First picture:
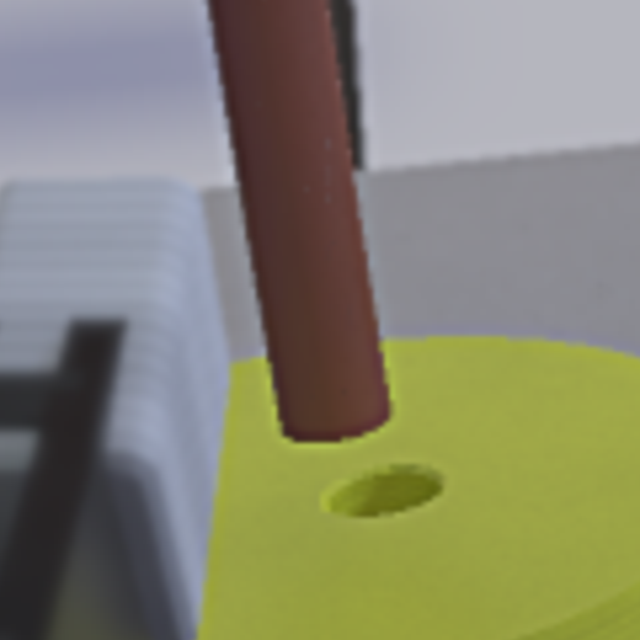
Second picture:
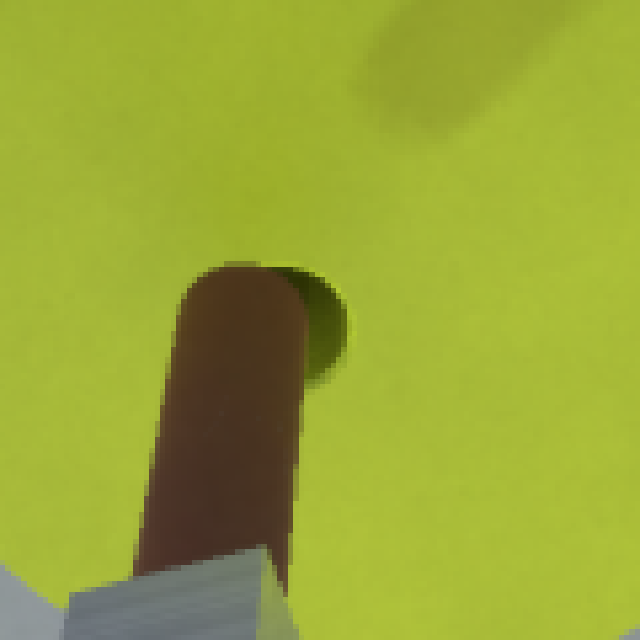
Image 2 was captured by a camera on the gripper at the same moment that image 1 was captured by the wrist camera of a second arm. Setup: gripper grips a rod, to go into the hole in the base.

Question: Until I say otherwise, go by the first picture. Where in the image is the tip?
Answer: (336, 420)

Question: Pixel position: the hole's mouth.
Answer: (383, 490)

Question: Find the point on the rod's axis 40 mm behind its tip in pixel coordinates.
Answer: (272, 33)

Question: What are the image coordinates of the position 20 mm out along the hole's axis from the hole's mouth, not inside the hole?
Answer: (353, 309)

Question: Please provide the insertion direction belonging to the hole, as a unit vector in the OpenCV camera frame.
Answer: [0.12, 0.93, 0.34]

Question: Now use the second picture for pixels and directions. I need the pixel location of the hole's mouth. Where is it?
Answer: (282, 330)

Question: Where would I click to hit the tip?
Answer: (243, 324)

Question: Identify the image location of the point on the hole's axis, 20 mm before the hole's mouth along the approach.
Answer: (275, 440)

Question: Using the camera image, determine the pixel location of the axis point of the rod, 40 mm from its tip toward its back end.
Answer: (211, 570)

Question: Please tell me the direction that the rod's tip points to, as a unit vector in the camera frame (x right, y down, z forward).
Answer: [0.02, -0.61, 0.79]

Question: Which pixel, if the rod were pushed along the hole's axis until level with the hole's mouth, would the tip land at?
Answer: (248, 268)

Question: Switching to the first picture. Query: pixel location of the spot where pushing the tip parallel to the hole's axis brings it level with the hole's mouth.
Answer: (352, 517)

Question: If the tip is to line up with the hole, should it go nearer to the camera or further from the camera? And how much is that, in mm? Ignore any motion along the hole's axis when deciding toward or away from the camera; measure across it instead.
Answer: further, 6 mm

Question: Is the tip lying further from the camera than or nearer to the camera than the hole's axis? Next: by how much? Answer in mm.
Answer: nearer, 6 mm

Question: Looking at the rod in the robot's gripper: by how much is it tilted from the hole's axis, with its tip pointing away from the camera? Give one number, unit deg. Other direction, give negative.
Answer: +1

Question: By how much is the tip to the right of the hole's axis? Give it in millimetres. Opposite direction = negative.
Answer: -4

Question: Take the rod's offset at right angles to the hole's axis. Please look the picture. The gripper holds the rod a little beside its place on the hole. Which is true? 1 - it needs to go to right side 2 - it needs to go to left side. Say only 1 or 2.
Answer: 1
